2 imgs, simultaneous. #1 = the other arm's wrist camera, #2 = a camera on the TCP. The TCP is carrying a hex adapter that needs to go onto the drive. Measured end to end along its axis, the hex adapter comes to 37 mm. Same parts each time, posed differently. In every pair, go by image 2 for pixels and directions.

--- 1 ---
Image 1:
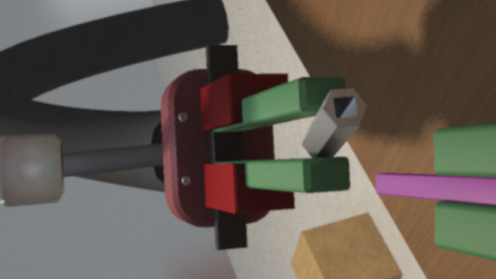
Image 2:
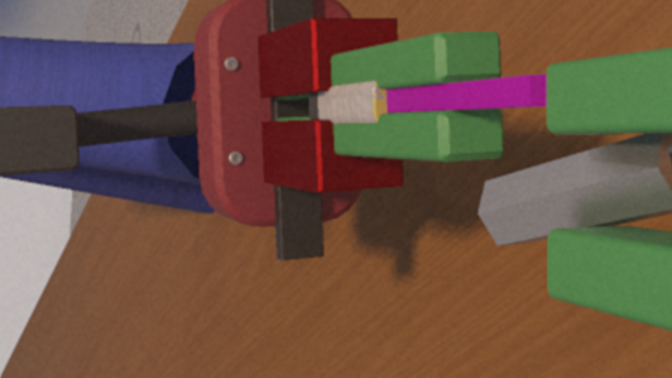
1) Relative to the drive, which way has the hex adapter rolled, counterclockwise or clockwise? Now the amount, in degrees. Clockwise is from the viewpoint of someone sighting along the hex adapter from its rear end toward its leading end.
clockwise, 3 degrees
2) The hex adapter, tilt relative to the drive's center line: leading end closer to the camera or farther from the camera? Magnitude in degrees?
closer, 13 degrees
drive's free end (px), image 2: (543, 90)
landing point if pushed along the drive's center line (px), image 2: (495, 211)

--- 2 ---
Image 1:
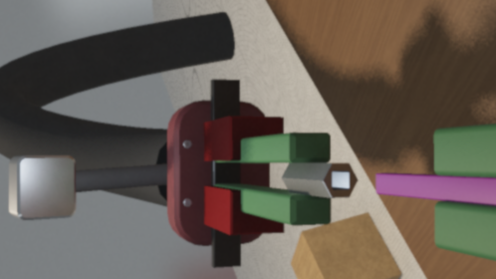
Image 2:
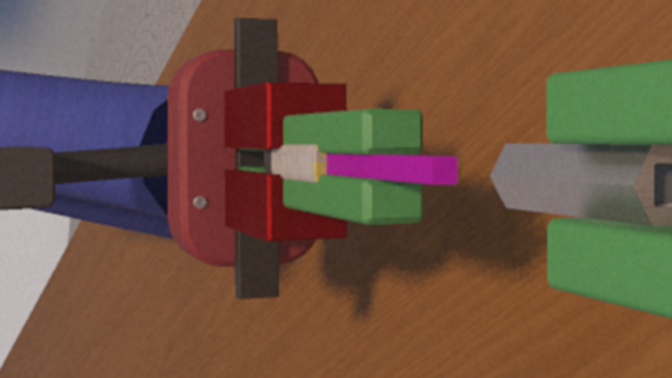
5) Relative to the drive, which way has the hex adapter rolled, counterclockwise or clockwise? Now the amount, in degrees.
0 degrees
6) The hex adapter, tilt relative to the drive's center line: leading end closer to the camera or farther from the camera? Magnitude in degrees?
0 degrees
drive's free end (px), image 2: (444, 170)
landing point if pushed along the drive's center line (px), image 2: (444, 170)

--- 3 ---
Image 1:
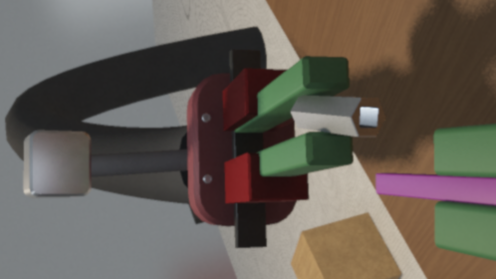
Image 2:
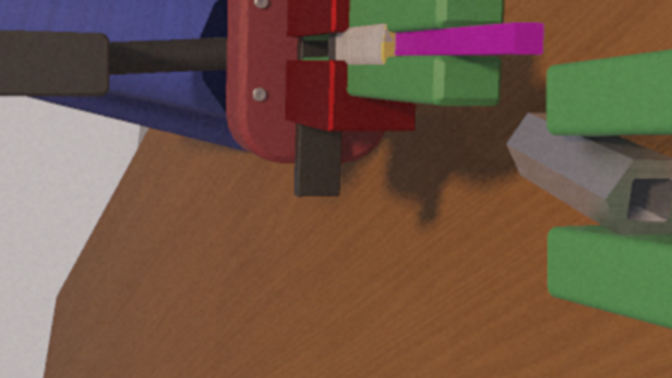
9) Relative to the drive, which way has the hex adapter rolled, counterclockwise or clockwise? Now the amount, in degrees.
0 degrees
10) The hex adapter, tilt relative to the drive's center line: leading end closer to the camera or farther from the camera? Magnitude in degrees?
farther, 7 degrees
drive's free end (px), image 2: (529, 38)
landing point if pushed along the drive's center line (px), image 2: (520, 140)

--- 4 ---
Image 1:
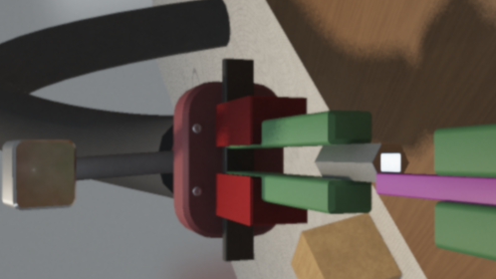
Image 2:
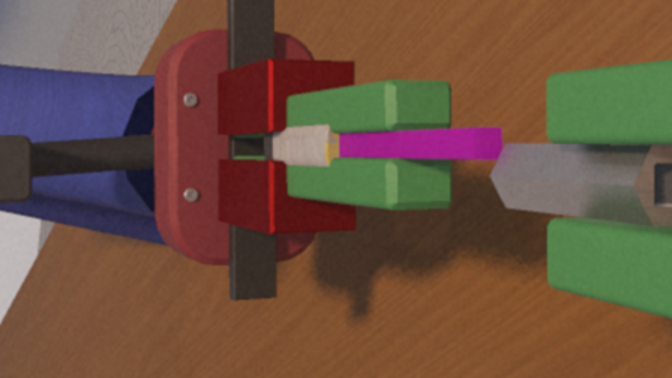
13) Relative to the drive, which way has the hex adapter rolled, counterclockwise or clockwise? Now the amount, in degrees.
0 degrees
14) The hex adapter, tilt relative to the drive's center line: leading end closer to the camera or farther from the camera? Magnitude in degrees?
farther, 2 degrees
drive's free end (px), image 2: (488, 143)
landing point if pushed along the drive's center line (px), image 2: (508, 174)
